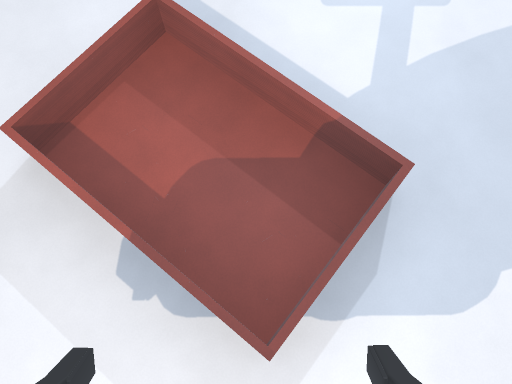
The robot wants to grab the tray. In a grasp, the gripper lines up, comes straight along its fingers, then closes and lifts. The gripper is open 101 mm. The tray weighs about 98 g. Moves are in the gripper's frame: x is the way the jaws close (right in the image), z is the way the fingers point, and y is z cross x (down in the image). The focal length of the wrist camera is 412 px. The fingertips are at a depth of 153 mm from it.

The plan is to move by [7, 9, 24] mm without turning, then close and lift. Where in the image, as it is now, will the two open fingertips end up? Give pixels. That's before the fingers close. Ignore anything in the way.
[133, 346] and [367, 343]

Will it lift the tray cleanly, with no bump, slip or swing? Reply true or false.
false
